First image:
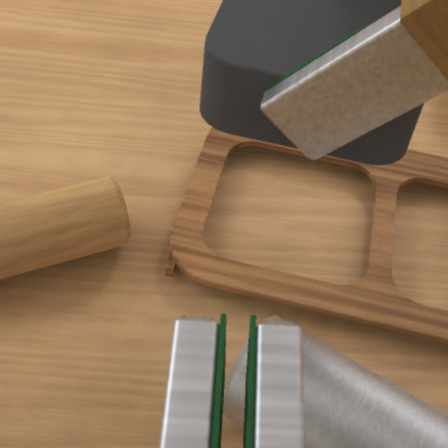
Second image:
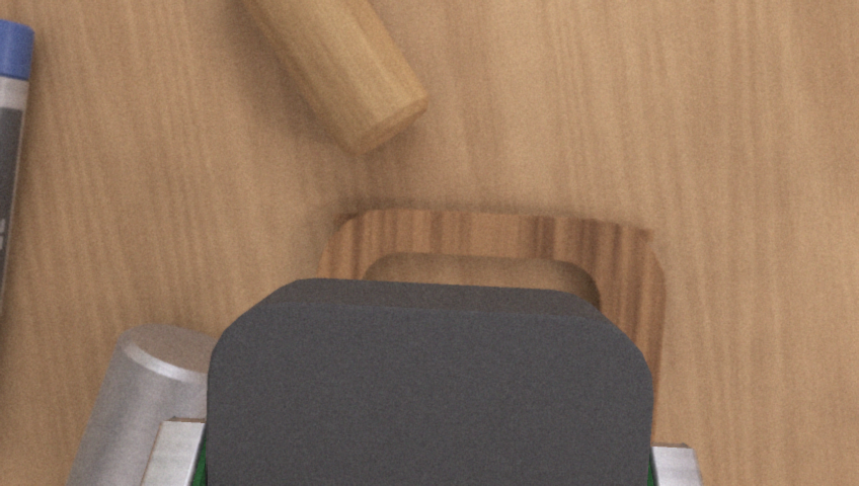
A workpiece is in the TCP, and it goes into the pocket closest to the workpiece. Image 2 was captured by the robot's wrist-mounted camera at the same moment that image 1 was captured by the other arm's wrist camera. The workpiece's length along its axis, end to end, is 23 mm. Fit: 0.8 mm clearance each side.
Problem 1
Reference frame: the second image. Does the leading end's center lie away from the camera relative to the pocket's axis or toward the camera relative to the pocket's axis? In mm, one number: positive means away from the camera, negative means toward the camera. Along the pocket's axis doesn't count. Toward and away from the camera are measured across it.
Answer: -3.1

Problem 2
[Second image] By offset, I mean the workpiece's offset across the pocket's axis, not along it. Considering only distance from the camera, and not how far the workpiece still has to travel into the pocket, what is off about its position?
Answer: It is too close to the camera
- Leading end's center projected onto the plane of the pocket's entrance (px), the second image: [441, 361]
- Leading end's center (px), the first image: [311, 86]
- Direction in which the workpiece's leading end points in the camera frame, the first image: [-0.10, 0.73, 0.67]
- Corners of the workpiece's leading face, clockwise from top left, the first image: [236, 17], [410, 53], [406, 174], [190, 126]
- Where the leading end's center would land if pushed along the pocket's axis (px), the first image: [281, 221]
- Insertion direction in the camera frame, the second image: [0.05, -0.09, 0.99]
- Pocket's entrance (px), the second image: [474, 375]
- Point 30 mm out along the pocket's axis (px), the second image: [475, 414]
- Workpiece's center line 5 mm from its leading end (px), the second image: [425, 472]
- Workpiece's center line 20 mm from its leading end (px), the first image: [323, 29]
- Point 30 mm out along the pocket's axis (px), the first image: [306, 149]

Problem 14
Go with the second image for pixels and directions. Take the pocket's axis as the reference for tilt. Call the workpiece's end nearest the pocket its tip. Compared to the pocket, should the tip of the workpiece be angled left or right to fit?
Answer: Right.

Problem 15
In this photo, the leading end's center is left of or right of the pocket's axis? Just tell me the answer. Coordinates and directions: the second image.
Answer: Left

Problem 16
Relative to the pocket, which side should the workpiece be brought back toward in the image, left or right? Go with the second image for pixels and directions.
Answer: Right

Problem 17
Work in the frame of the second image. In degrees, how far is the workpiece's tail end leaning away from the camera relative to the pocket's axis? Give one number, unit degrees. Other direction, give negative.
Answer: 0
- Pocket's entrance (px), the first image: [293, 206]
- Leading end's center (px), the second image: [426, 460]

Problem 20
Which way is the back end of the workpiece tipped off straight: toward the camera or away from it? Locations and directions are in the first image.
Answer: The back end is tipped away from the camera.

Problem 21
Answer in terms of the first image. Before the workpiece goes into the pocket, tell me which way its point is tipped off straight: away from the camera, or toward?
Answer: Toward
